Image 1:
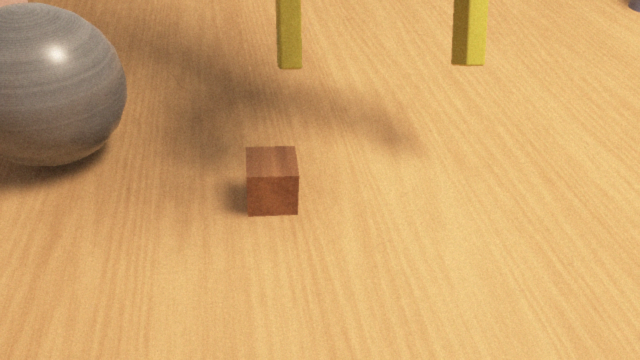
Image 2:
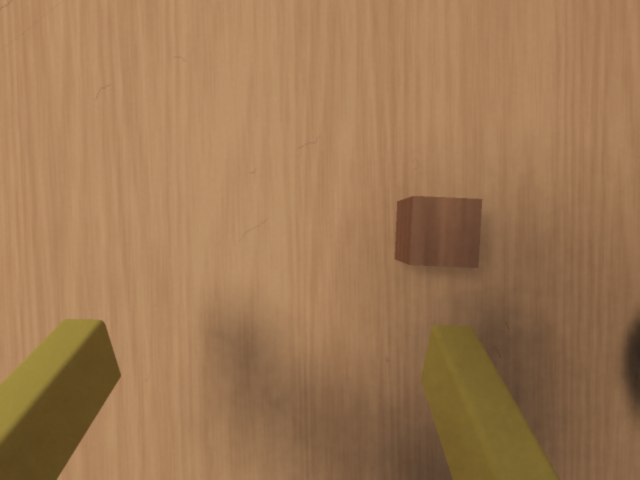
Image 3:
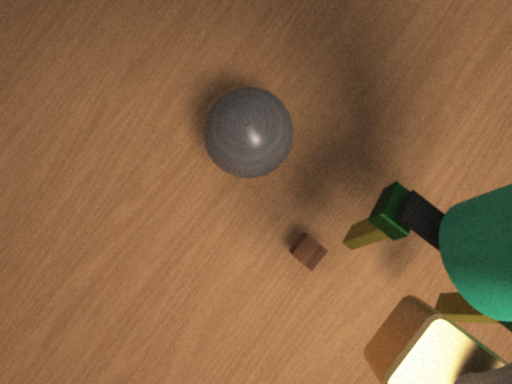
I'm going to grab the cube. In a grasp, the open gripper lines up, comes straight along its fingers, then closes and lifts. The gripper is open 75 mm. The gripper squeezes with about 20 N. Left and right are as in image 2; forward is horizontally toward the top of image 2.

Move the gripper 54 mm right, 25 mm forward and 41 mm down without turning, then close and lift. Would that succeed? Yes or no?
Yes
